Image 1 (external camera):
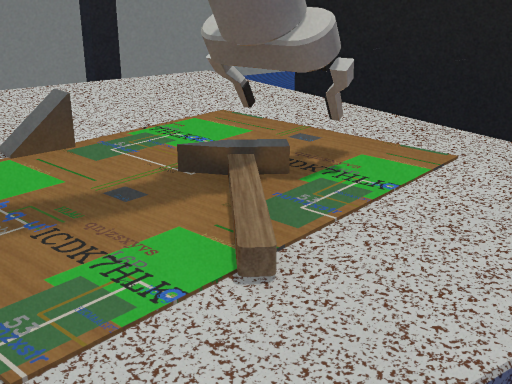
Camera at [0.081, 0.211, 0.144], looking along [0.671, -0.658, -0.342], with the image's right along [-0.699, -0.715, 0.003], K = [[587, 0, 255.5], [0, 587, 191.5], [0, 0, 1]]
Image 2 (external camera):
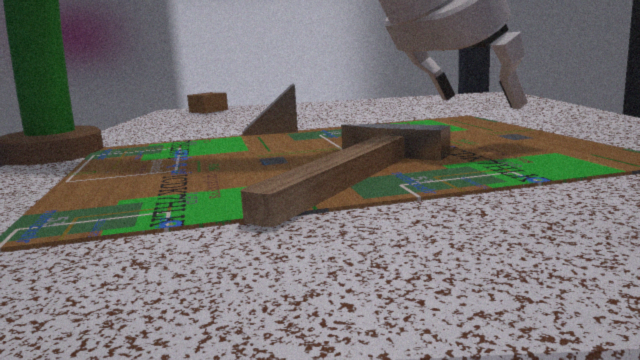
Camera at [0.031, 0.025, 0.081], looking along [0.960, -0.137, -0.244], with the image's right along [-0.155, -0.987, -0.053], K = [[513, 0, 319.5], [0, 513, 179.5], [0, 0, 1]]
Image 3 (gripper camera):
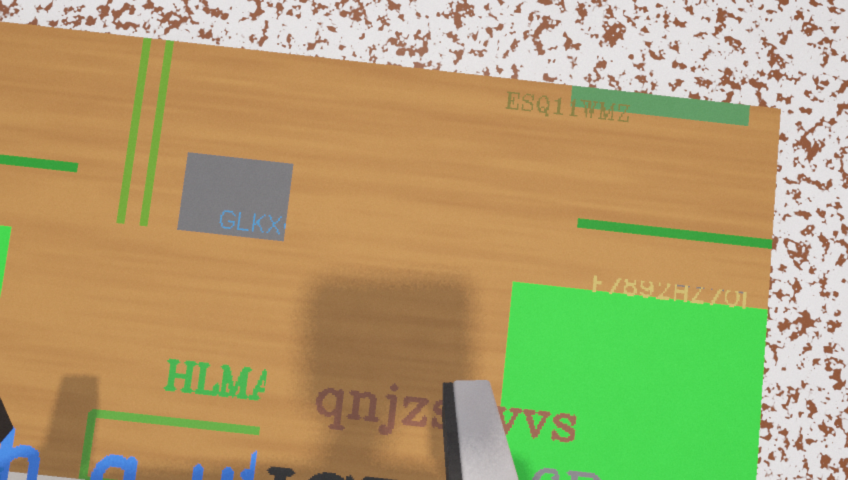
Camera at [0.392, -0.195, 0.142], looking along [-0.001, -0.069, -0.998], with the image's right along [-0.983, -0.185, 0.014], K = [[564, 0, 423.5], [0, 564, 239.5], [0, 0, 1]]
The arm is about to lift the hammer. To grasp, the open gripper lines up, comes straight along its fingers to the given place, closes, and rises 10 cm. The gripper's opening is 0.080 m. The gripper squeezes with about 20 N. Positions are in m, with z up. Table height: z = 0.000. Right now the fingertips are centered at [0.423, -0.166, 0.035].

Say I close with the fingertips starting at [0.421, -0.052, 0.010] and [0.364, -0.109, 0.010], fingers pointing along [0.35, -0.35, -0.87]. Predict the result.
It's held firmly, and lifts cleanly.
